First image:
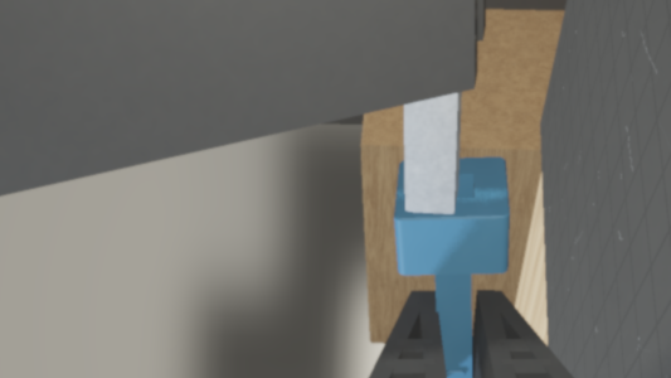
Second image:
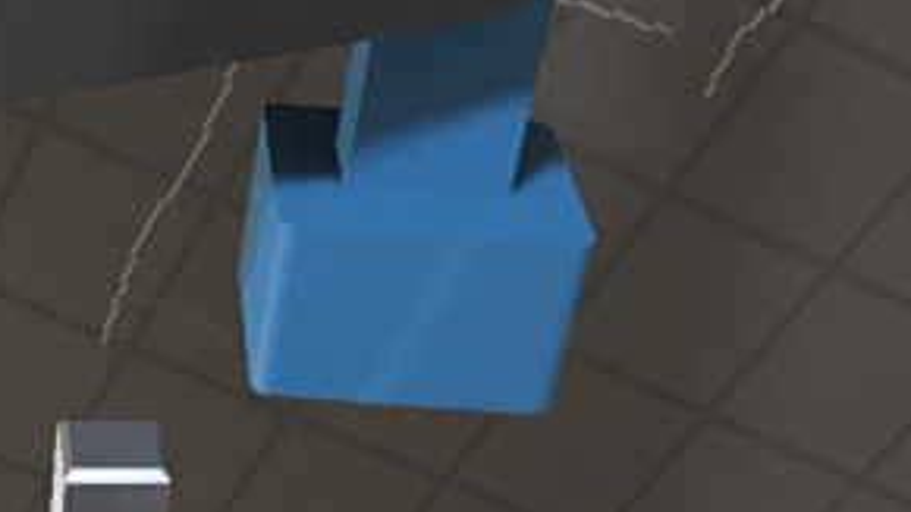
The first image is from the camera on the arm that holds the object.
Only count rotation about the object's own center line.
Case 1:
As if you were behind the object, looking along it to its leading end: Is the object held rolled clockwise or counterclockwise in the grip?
Counterclockwise
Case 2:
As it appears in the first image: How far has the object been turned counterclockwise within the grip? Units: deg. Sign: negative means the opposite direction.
-4
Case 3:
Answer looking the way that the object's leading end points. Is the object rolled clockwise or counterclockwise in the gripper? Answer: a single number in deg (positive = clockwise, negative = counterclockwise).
-4
